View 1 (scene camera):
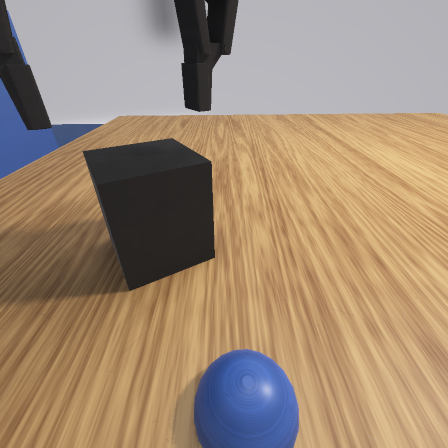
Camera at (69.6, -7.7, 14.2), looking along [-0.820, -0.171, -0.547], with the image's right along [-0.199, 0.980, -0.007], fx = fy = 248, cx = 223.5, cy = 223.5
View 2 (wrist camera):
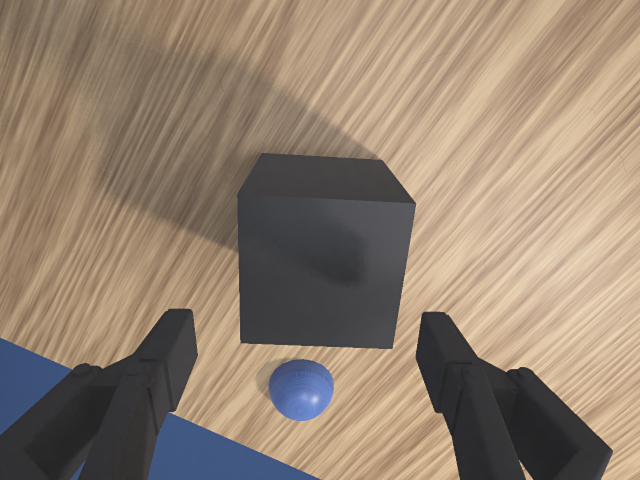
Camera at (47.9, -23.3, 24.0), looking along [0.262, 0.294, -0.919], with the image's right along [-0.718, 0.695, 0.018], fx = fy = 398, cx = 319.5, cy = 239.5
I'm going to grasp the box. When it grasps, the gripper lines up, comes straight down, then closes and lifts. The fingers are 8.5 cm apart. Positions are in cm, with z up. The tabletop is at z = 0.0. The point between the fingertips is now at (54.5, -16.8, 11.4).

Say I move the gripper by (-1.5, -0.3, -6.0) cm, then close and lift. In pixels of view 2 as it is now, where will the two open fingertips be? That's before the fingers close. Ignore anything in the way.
(241, 241) and (408, 244)

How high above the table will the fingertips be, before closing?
5.4 cm

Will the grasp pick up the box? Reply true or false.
true

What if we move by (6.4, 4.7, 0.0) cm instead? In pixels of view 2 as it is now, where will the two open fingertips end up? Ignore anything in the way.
(188, 475) and (373, 475)
